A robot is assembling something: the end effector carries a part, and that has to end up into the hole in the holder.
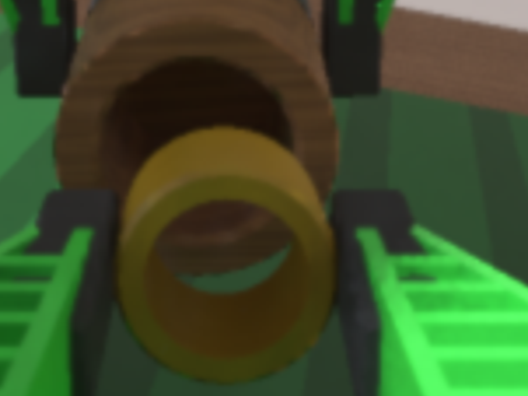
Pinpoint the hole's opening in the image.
[196, 154]
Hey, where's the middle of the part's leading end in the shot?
[222, 224]
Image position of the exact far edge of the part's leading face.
[221, 318]
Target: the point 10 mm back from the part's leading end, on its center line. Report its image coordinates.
[224, 250]
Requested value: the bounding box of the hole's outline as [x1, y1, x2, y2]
[98, 64, 293, 239]
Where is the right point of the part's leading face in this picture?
[320, 224]
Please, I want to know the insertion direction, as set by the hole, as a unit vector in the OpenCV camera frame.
[-0.02, -0.38, 0.92]
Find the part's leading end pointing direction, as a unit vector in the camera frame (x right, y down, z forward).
[-0.03, -0.16, 0.99]
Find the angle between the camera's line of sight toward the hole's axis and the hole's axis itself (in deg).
27
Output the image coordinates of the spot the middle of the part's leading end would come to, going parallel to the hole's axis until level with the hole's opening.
[221, 171]
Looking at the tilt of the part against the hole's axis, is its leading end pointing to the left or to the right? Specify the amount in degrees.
1° left
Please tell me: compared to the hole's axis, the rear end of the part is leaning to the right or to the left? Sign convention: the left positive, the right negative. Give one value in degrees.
-1
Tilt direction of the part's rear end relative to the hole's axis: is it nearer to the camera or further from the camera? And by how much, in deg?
13° nearer
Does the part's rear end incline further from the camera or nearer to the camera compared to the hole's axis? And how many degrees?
13° nearer
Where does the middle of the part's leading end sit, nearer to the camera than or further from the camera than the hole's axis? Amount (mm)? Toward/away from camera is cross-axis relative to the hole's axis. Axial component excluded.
2.5 mm further
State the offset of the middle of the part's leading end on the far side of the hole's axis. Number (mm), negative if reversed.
+2.5
